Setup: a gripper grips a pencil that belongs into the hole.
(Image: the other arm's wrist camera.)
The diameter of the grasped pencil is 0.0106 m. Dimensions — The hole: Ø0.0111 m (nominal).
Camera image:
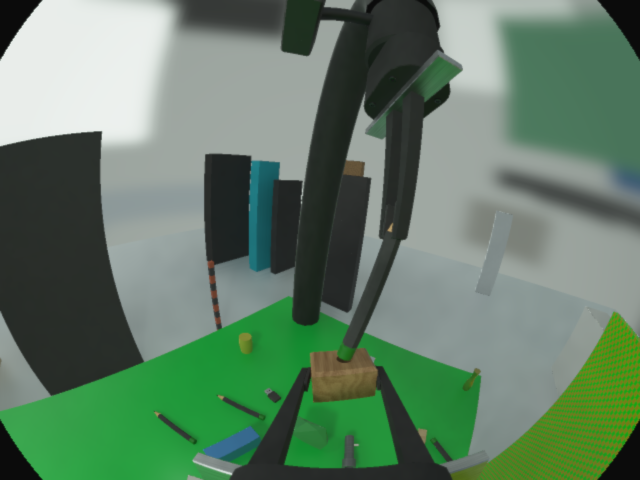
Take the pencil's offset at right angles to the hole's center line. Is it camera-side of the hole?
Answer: Yes.
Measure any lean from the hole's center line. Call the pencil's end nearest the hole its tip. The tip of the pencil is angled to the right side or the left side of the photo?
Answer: It is angled to the left side.
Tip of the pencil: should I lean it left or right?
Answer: Right.
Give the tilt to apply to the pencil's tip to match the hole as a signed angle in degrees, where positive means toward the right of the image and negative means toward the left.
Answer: +21.3°
